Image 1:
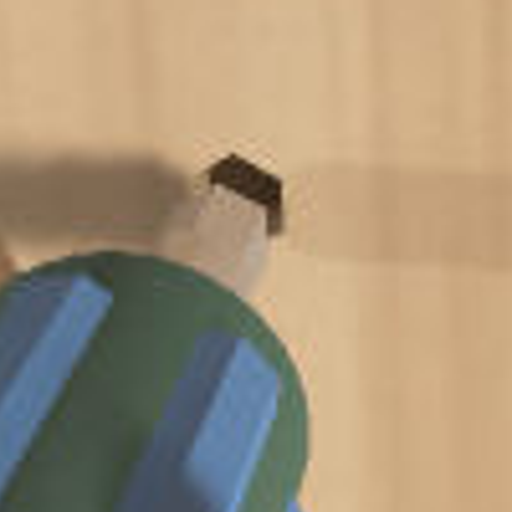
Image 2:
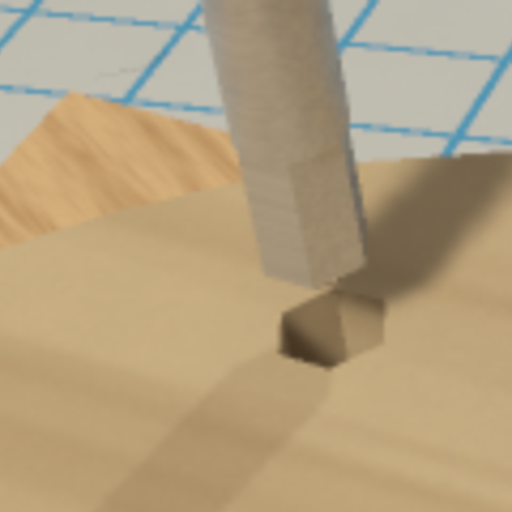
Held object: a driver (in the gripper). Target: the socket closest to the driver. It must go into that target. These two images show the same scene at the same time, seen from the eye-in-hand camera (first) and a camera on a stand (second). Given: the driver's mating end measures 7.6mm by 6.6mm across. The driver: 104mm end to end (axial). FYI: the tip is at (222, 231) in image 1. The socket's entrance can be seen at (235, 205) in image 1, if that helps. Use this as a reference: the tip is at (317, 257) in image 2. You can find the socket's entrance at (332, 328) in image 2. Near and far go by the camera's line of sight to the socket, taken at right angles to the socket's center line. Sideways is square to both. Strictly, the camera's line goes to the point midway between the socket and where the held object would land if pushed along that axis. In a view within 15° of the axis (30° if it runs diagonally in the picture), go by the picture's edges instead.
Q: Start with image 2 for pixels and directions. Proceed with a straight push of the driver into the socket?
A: Yes. It's lined up and straight, so guide it straight in.
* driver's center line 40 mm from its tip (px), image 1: (102, 468)
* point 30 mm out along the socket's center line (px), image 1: (158, 361)
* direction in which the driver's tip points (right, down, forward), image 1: [0.00, -0.35, 0.94]
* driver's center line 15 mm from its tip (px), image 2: (276, 56)
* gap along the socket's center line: 5.8 mm
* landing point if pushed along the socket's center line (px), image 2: (331, 328)
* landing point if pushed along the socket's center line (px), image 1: (235, 205)
